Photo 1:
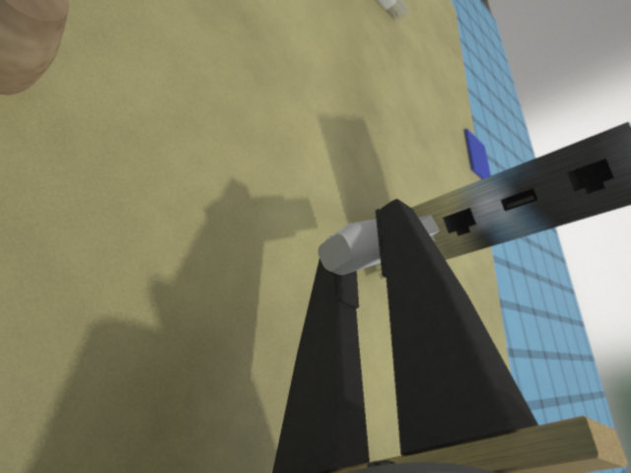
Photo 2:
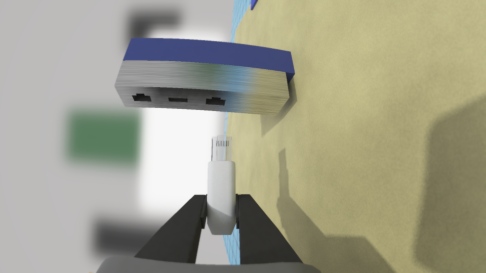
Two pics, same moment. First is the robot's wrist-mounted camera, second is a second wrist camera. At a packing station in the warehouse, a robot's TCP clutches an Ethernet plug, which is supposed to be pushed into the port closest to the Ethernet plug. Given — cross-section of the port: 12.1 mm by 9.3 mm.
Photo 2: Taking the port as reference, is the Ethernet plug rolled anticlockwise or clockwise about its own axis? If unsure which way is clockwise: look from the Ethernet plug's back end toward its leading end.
Anticlockwise
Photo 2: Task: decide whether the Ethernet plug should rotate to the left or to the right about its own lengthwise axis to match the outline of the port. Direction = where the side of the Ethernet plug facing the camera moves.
Right
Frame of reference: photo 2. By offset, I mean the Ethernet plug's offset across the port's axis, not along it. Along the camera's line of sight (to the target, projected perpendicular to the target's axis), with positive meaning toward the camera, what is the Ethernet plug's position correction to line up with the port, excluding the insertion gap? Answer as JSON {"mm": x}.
{"mm": 1.5}
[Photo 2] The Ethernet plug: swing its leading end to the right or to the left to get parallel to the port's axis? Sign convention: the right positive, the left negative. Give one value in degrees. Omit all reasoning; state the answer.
0
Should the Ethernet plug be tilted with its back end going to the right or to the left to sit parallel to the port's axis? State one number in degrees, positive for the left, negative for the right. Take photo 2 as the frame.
0
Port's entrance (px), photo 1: (459, 220)
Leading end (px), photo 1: (422, 230)
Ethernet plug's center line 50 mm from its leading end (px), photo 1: (345, 249)
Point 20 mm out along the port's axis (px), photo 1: (439, 227)
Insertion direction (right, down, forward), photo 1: [0.60, -0.16, 0.78]
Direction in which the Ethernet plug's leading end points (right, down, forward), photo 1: [0.62, -0.12, 0.78]
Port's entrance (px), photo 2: (215, 102)
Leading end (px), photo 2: (222, 138)
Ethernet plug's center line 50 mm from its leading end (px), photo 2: (221, 224)
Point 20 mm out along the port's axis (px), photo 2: (214, 131)
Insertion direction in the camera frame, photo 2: [-0.02, -0.93, 0.36]
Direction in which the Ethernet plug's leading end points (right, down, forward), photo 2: [-0.01, -0.95, 0.32]
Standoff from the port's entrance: 0.0237 m
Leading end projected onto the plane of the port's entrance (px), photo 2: (222, 103)
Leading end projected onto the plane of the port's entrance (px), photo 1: (447, 222)
